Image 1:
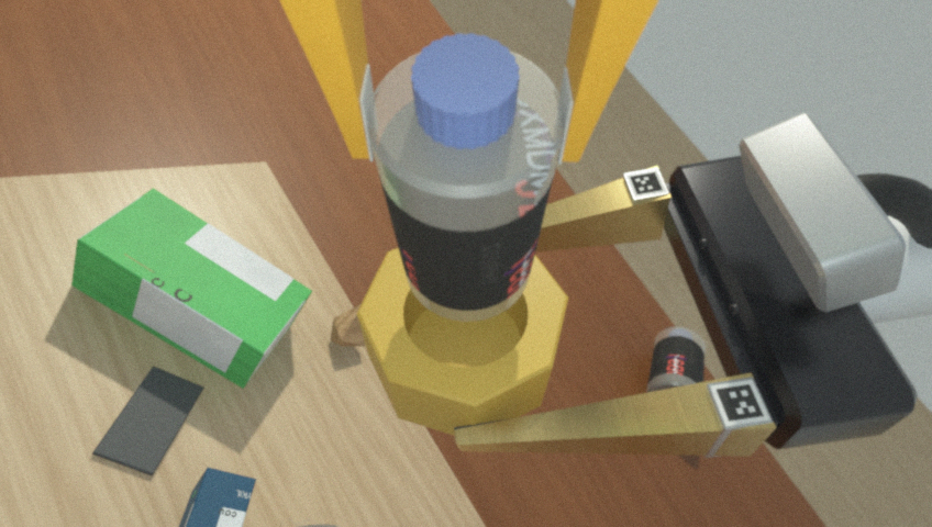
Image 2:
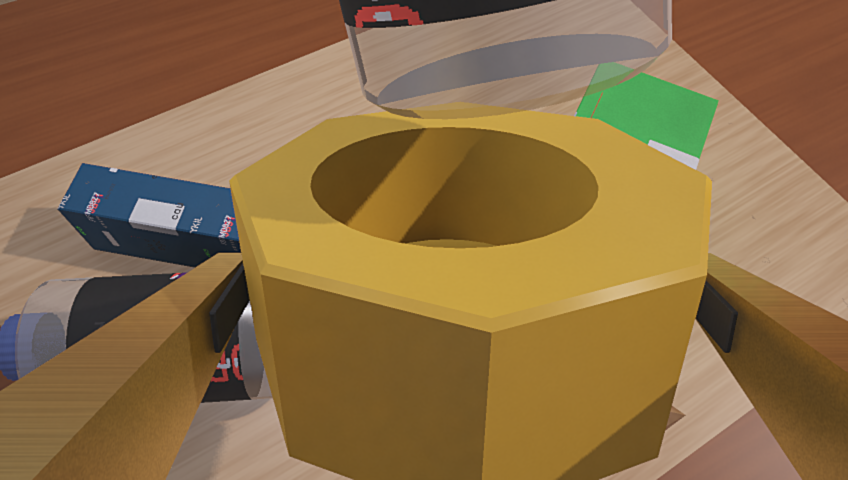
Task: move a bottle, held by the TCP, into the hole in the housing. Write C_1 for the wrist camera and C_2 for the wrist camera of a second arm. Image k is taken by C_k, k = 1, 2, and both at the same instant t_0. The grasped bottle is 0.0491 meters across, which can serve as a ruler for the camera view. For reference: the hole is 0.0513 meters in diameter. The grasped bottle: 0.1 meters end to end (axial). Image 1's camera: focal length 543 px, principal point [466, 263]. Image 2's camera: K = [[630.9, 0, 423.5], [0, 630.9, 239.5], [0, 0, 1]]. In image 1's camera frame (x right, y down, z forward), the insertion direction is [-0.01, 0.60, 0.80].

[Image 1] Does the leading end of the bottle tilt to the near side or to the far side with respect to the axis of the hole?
far side
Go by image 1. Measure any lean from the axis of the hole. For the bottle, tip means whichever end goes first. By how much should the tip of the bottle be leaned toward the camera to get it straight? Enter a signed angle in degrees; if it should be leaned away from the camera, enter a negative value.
11.5°
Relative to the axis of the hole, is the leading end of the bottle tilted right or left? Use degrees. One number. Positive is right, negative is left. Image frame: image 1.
0.9
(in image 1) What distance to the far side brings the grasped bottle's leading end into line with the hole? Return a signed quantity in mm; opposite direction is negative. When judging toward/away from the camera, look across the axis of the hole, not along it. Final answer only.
-9.1
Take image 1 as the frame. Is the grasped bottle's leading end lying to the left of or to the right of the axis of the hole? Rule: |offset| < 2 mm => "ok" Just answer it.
ok
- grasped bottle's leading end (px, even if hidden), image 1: [467, 264]
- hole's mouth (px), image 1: [465, 310]
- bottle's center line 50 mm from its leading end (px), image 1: [466, 194]
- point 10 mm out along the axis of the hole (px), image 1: [466, 296]
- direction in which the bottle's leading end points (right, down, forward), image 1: [0.01, 0.43, 0.90]
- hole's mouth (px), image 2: [453, 175]
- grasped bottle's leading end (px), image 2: [511, 70]
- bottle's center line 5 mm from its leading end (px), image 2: [507, 39]
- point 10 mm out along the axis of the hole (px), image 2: [454, 123]
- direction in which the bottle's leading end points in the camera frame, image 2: [0.20, 0.87, 0.46]
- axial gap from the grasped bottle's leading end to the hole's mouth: 19.5 mm
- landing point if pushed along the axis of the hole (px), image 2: [503, 179]
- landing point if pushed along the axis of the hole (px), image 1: [467, 291]
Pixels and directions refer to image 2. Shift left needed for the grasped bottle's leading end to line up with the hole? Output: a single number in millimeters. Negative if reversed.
9.1
